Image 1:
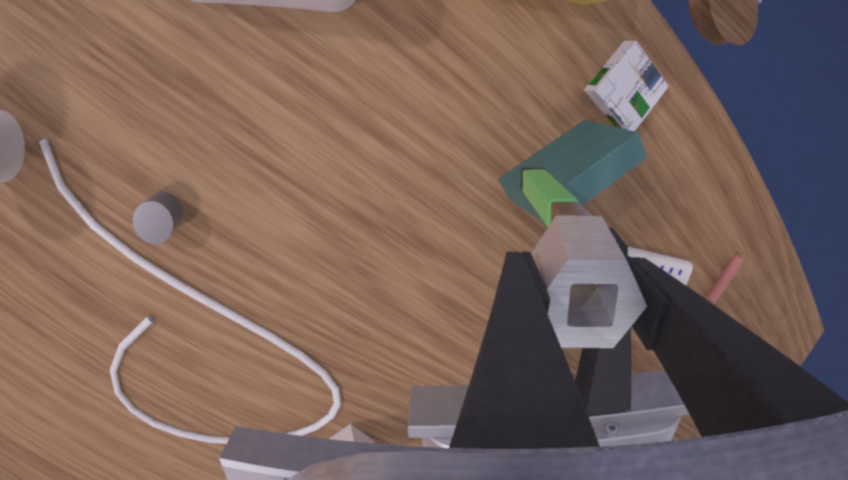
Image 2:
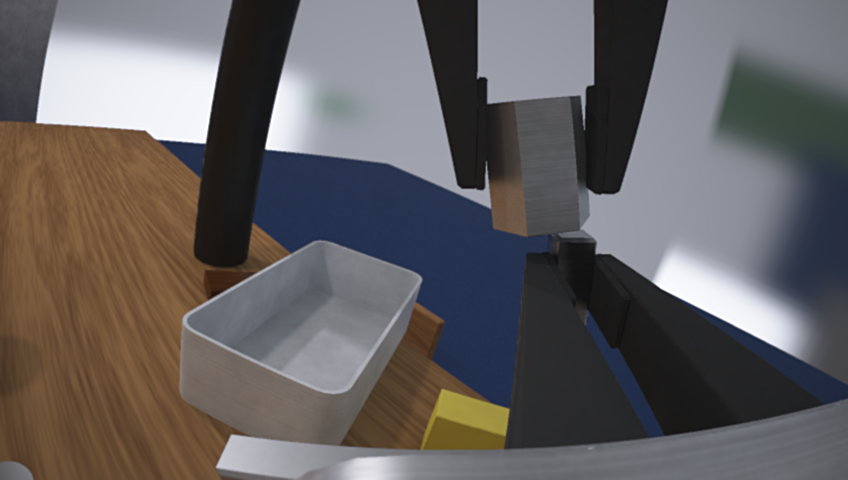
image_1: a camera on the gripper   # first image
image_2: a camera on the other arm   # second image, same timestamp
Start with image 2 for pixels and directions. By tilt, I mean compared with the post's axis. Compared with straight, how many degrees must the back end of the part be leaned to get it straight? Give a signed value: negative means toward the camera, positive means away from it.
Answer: +3.1°
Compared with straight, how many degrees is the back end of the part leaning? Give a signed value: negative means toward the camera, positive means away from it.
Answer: -3.1°
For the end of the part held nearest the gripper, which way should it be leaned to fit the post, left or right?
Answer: right
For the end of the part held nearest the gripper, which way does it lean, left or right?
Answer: left
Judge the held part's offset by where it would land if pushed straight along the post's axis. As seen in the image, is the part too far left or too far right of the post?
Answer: Too far left
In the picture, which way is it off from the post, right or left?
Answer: left
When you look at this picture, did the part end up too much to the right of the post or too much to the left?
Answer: left
